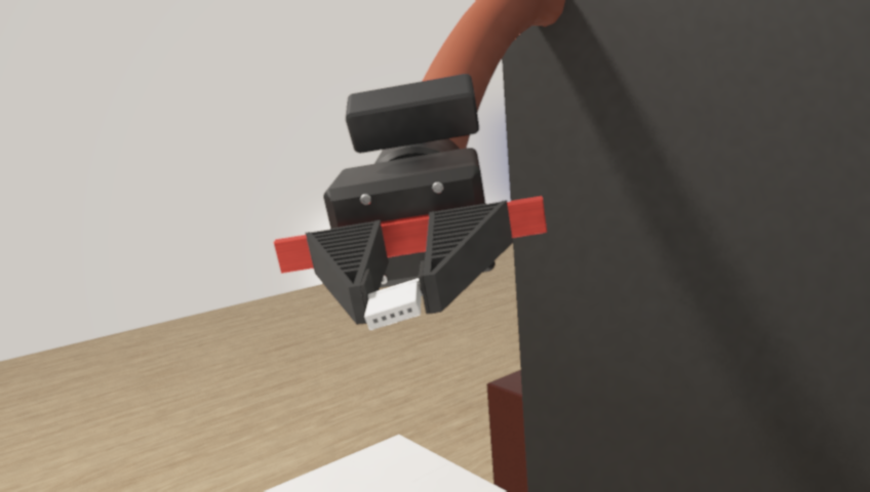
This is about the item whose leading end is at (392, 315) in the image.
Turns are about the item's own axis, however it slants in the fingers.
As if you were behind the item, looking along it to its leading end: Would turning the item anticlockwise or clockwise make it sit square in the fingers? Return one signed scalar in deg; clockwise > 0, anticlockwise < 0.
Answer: -8
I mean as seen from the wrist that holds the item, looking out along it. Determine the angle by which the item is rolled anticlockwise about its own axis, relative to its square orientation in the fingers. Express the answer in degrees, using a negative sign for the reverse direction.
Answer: -8
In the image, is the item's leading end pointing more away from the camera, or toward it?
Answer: Toward
